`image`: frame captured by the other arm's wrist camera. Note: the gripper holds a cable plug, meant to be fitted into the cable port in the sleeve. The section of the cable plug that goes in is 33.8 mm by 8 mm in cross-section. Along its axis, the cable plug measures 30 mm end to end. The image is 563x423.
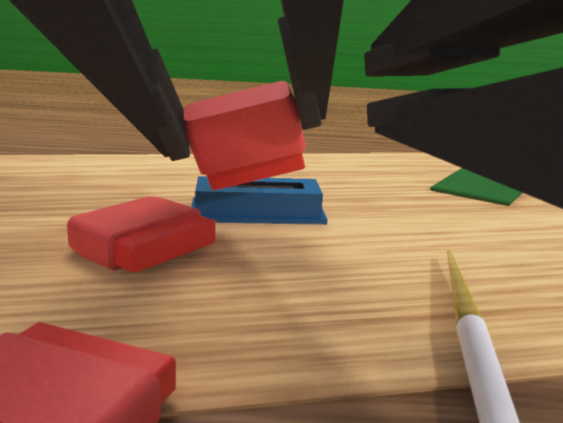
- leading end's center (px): [257, 173]
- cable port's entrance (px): [258, 184]
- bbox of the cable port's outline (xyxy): [212, 180, 305, 188]
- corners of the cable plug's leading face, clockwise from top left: [211, 177], [302, 155], [306, 169], [211, 191]
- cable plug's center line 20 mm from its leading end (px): [243, 126]
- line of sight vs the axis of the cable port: 73.9°
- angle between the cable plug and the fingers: 11.7°
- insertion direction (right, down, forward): [-0.05, 0.95, 0.32]
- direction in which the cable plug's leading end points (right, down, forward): [0.20, 0.73, 0.65]
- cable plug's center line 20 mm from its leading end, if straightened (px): [259, 116]
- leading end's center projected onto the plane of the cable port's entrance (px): [256, 195]
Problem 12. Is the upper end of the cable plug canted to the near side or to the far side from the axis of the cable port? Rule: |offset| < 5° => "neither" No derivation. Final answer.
near side
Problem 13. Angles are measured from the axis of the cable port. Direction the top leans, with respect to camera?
Toward the camera.
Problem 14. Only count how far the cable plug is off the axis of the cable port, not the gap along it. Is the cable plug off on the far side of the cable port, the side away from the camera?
No
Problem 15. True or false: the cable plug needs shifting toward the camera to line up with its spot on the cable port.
False
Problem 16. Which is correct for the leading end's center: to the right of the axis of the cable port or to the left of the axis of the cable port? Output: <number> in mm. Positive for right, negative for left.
-0.4
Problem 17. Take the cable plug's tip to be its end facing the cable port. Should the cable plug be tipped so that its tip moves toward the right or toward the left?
Its tip should move toward the left.
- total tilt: 27.2°
